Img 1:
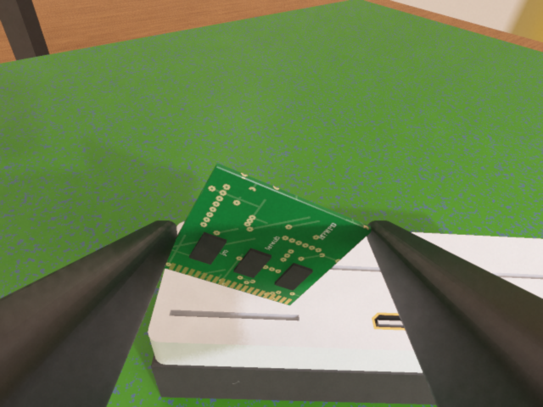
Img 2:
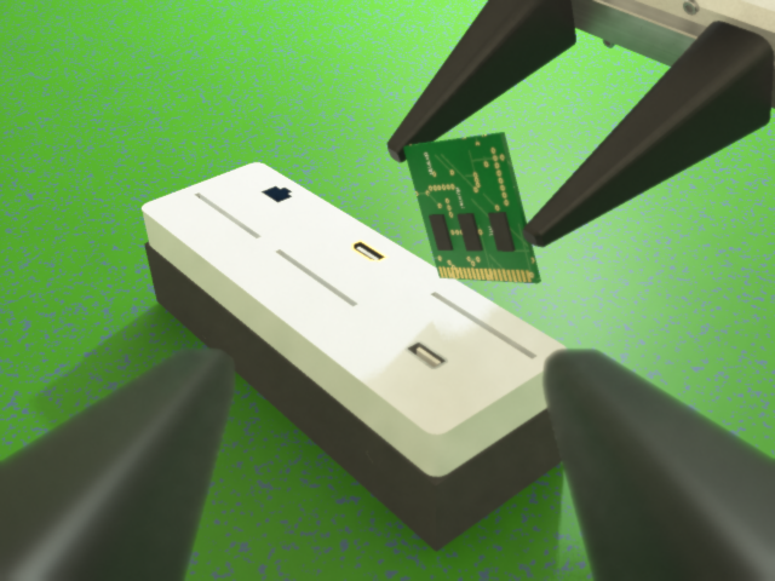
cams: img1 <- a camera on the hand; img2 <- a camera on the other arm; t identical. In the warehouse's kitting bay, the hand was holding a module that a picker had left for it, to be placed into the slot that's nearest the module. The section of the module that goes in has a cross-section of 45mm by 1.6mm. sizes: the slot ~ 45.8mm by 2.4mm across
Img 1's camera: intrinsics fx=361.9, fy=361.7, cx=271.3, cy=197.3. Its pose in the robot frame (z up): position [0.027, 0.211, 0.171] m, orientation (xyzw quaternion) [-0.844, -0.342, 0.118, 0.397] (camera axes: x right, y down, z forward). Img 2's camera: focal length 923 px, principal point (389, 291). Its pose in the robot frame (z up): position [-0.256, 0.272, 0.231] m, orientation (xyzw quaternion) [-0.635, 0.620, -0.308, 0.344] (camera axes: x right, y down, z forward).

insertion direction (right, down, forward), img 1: [-0.07, 0.75, 0.66]
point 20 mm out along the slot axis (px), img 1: (235, 281)
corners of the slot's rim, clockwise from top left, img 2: (429, 294), (435, 291), (537, 355), (532, 359)
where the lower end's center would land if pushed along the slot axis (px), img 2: (485, 326)
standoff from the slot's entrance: 17.6 mm
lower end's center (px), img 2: (487, 280)
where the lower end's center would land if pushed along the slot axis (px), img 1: (229, 315)
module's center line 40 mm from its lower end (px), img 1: (292, 208)
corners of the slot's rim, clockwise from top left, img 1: (170, 309), (299, 314), (299, 320), (169, 315)
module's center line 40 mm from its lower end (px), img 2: (453, 152)
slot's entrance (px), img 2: (481, 323)
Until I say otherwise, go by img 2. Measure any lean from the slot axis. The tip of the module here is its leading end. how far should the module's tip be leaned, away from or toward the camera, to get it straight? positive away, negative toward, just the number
+19°
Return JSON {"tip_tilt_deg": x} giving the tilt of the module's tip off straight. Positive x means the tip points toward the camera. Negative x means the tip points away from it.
{"tip_tilt_deg": 19}
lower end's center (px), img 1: (229, 285)
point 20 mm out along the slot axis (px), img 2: (482, 270)
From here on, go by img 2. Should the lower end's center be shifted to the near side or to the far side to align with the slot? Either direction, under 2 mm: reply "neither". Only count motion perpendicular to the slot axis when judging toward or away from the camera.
neither
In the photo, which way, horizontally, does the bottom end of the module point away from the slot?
Right
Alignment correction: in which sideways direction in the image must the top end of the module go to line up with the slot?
Right
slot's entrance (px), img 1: (235, 315)
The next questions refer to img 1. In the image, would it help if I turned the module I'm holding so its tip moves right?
Yes
